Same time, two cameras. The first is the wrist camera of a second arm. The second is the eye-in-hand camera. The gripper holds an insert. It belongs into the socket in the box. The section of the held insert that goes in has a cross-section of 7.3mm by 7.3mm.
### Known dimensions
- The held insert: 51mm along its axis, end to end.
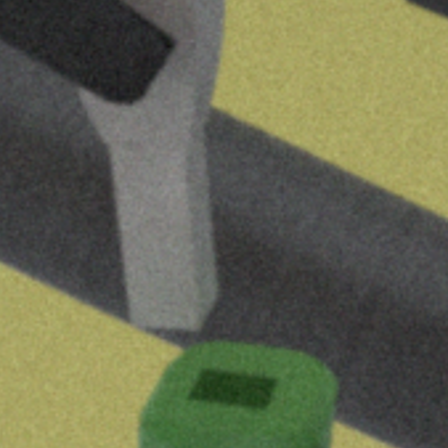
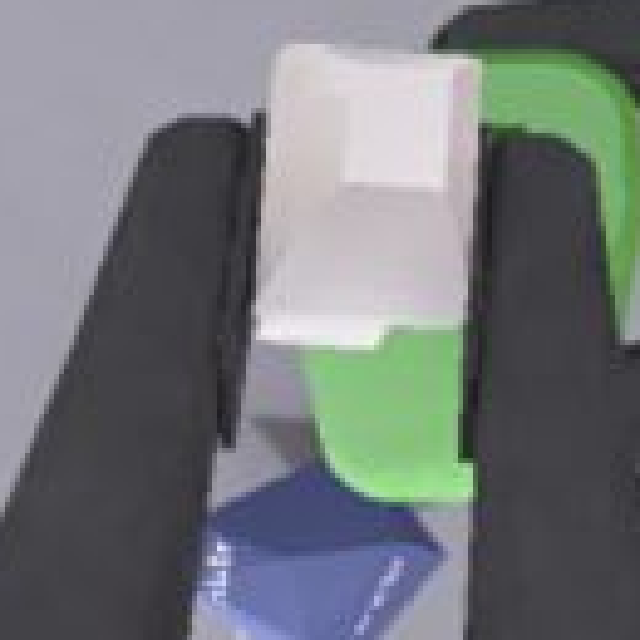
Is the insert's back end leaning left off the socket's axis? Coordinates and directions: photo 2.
No
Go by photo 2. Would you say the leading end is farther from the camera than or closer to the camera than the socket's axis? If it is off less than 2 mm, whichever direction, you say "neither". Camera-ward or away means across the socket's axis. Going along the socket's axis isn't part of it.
Closer
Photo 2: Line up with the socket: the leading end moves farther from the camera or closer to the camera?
Farther
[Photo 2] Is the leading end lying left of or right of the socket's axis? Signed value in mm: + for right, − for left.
-10
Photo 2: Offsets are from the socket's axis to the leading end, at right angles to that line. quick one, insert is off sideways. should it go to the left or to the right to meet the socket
to the right
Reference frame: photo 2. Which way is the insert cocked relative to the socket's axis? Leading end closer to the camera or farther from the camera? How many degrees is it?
7.5° farther
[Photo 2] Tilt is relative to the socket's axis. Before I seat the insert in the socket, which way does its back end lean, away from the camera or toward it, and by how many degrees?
Toward the camera, by 7.5 degrees.
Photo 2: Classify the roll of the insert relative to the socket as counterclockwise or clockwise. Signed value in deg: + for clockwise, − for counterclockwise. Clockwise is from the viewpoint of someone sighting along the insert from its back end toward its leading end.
3.4
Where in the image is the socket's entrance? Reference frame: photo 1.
[233, 388]
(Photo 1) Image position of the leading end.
[175, 312]
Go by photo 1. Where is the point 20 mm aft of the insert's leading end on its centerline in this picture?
[156, 130]
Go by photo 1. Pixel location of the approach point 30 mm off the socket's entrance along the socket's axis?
[255, 89]
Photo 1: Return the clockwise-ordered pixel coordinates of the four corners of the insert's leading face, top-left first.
[151, 294], [218, 298], [200, 330], [131, 327]
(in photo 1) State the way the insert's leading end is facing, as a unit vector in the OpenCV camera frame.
[0.05, 0.85, 0.53]
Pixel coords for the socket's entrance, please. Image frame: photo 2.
[468, 181]
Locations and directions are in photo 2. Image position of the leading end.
[320, 288]
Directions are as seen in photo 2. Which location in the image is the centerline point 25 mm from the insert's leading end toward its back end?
[352, 219]
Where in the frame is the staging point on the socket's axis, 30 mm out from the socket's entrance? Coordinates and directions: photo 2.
[465, 21]
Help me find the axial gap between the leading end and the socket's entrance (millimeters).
3
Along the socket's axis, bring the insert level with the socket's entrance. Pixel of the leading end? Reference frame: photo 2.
[322, 302]
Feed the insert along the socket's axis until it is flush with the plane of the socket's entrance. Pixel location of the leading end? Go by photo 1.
[173, 342]
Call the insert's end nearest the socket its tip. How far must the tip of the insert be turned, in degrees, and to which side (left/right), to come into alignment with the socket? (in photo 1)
7.9 degrees, left
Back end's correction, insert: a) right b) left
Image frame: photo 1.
a
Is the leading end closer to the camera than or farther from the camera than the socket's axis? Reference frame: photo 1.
Farther
